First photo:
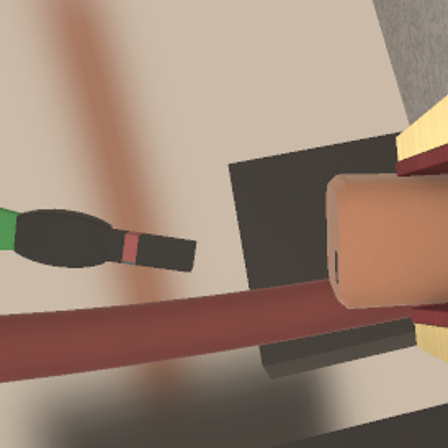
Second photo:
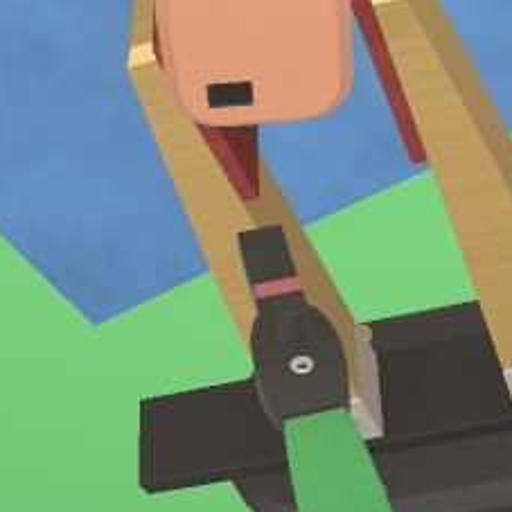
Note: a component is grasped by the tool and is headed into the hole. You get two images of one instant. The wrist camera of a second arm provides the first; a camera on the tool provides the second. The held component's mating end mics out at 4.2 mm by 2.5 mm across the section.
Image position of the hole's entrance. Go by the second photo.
(230, 94)
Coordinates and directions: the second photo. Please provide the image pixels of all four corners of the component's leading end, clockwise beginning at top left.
(236, 232), (280, 223), (283, 243), (239, 252)
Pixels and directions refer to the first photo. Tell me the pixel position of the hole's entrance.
(336, 266)
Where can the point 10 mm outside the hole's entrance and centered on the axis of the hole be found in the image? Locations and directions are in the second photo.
(227, 152)
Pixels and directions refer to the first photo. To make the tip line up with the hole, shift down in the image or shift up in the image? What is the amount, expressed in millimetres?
down, 3 mm
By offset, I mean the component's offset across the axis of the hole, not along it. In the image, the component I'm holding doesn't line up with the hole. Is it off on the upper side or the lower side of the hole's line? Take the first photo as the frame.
upper
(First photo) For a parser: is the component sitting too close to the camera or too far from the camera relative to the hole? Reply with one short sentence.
It is too close to the camera.
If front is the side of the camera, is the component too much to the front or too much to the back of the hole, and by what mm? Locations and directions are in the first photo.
Too much to the front, 3 mm.
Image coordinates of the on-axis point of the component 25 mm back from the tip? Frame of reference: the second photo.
(321, 437)
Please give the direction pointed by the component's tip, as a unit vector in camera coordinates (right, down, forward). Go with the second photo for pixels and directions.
[-0.29, -0.69, 0.67]
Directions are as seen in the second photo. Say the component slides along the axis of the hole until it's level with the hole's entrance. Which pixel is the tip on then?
(261, 108)
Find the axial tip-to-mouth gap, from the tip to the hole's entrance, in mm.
21 mm
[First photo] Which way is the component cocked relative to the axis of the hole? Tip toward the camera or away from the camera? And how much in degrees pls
away, 1 degree
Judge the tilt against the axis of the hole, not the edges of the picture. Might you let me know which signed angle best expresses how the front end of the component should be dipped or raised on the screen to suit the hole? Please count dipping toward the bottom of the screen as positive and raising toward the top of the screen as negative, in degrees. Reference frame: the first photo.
-11°
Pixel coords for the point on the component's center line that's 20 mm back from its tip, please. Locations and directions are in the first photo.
(43, 235)
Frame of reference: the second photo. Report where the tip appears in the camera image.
(260, 238)
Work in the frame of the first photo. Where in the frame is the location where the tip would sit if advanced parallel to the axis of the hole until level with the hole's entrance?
(337, 250)
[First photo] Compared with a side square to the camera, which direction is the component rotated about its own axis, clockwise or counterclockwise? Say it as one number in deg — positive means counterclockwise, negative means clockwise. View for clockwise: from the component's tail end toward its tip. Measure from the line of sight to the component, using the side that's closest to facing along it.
-14
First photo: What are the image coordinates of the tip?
(194, 256)
